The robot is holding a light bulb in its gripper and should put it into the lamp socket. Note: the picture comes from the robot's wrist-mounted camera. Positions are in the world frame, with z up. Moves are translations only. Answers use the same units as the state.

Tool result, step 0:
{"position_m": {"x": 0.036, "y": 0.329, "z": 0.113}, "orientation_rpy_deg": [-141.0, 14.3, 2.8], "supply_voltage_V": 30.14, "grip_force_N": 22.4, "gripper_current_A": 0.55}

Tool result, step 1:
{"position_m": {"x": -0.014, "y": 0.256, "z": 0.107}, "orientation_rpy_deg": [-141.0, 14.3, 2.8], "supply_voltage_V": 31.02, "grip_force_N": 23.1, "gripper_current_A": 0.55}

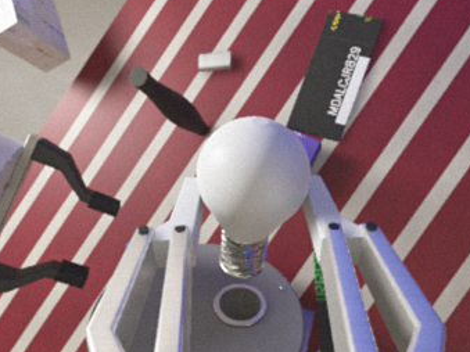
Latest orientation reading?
[-141.0, 14.3, 2.8]
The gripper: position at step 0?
{"x": 0.036, "y": 0.329, "z": 0.113}
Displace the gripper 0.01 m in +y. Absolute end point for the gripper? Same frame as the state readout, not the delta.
{"x": -0.014, "y": 0.266, "z": 0.107}
